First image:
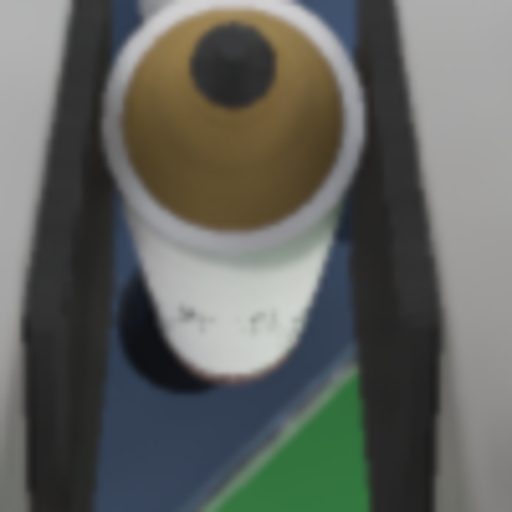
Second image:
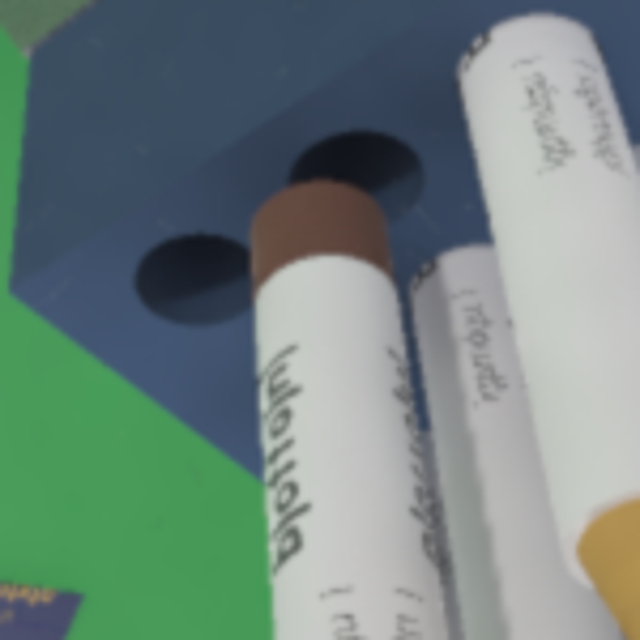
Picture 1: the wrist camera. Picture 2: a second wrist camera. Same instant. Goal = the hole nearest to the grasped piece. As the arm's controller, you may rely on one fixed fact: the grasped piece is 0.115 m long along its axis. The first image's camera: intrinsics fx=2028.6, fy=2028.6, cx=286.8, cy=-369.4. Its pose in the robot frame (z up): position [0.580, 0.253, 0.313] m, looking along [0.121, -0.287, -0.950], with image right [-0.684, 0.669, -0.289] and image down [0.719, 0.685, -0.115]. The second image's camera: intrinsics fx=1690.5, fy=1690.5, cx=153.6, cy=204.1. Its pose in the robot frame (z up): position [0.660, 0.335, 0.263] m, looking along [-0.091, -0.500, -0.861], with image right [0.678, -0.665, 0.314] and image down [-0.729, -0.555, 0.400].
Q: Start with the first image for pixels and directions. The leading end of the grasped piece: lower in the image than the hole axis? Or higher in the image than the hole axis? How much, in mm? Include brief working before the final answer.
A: Leading end at [232, 308], hole at [187, 318]
Gap along the axis ≈ 6.1 mm
Pushed straight in, it lands at [232, 314]
Its miss has a component of 3.1 px toward the top of the picture
Scale that way ≈ 10.69 px/mm
Offset = 3.1 / 10.69 = 0.3 mm
So: 0.3 mm higher
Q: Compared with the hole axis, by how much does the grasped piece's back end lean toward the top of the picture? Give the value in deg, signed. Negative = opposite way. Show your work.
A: Leading end at [232, 308]
50 mm back along its center line: [232, 239]
If it were straight, that would be at [232, 239]
The difference has a component of 0.0 px toward the top of the picture
At about 14.17 px/mm, that's 0.0 / 14.17 = 0.0 mm
Its back end leans asin(0.0 / 50) = 0° that way
So: 0
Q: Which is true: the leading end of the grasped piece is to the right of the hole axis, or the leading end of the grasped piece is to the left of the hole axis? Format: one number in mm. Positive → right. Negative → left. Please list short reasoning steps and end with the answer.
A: Leading end at [232, 308], hole at [187, 318]
Gap along the axis ≈ 6.1 mm
Pushed straight in, it lands at [232, 314]
Its miss has a component of 44.6 px right
Scale that way ≈ 10.18 px/mm
Offset = 44.6 / 10.18 = 4.4 mm
So: 4.4
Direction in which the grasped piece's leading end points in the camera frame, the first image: [-0.03, 0.41, 0.91]
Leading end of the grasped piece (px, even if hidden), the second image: [317, 225]
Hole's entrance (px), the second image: [355, 183]
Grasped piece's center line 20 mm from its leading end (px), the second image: [333, 374]
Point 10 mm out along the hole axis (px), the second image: [364, 250]
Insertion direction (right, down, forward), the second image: [0.00, -0.67, 0.74]
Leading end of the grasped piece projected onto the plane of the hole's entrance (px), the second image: [313, 185]
